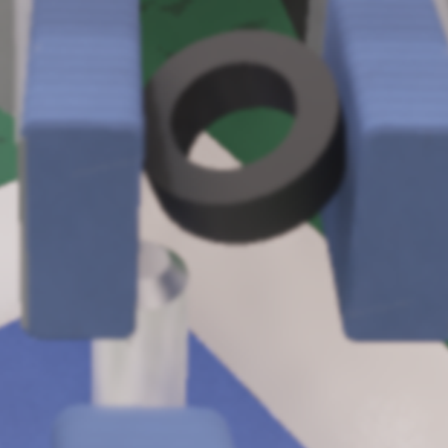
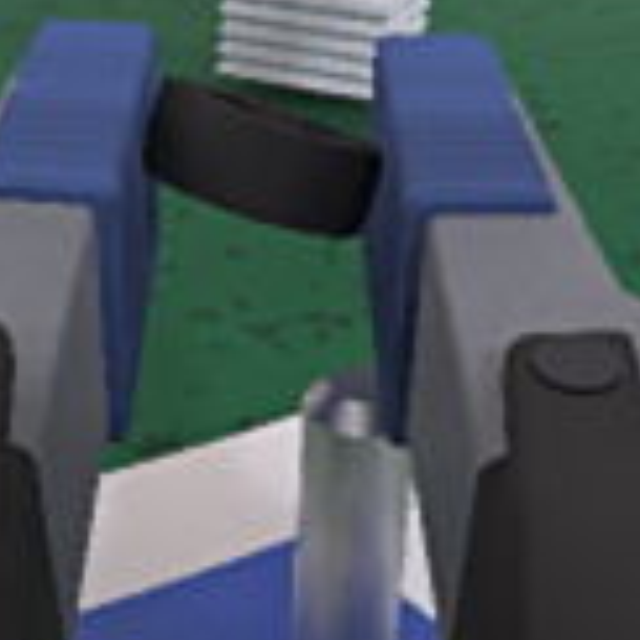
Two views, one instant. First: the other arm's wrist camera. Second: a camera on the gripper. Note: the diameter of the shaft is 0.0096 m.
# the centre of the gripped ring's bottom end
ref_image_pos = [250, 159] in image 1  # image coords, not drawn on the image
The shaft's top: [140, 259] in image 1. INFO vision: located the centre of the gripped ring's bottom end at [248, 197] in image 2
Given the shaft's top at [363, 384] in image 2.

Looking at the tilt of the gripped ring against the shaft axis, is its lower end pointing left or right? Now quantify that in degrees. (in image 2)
Left, 15°
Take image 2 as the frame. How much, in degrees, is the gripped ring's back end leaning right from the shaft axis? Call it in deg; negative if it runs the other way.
15
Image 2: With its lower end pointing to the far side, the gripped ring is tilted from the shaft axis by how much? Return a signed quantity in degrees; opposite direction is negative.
-15
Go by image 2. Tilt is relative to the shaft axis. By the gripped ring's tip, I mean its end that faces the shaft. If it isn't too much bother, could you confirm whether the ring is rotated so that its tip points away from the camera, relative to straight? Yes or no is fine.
No
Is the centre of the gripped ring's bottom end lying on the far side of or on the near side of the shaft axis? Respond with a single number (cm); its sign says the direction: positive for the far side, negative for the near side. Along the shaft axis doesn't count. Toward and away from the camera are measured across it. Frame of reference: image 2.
0.3
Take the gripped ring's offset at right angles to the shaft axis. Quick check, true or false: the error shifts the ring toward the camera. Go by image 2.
False
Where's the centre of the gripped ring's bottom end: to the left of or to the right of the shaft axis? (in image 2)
Left
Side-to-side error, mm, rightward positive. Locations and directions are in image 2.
-10 mm
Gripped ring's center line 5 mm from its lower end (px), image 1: [237, 127]
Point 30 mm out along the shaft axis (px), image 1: [142, 3]
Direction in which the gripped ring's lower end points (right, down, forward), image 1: [0.25, 0.59, 0.77]
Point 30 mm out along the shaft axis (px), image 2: [390, 35]
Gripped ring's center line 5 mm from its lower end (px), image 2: [268, 138]
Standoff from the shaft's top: 1.5 cm
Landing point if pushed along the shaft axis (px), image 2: [242, 360]
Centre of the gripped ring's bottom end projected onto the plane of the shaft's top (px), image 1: [242, 282]
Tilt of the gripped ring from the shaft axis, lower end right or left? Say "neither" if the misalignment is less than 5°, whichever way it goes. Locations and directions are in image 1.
Right
